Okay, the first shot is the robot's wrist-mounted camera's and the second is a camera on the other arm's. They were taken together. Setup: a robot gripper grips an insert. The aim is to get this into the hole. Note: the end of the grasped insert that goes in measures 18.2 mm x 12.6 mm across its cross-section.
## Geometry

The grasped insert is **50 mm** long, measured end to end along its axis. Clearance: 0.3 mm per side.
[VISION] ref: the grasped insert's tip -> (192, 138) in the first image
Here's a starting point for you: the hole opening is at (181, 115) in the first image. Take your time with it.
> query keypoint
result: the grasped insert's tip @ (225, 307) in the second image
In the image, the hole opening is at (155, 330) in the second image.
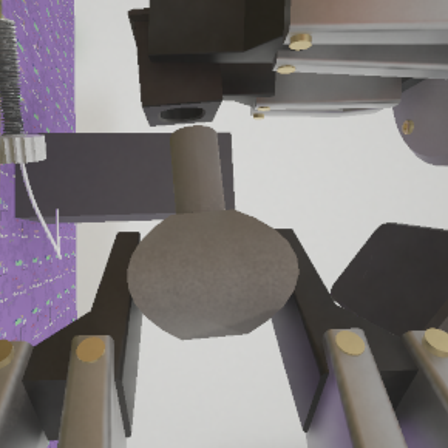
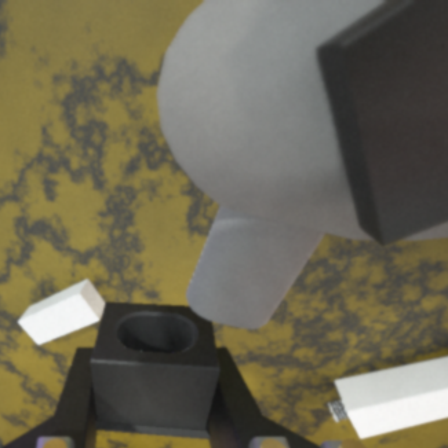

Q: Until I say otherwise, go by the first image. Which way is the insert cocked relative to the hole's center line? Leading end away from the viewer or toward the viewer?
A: Away
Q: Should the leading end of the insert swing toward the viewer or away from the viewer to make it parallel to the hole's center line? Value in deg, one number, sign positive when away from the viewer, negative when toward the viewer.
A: -12
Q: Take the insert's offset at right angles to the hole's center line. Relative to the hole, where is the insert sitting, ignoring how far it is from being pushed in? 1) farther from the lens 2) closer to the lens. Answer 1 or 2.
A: 2
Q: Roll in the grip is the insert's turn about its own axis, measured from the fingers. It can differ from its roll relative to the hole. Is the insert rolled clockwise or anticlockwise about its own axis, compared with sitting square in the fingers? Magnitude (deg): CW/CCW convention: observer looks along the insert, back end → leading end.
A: Anticlockwise, 1 degree
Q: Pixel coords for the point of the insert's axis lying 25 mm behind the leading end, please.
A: (201, 229)
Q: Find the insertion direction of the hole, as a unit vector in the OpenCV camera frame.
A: [-0.08, -1.00, -0.01]
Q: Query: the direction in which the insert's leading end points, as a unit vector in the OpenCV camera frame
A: [-0.09, -0.98, 0.20]
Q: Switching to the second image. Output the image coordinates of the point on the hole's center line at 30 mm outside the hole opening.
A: (163, 206)
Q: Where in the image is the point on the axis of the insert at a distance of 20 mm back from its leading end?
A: (271, 219)
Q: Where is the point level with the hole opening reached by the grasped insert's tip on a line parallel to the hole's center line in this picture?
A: (218, 340)
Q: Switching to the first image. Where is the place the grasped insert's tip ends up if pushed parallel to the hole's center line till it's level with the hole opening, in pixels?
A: (190, 103)
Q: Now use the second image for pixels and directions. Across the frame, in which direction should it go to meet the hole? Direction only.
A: left
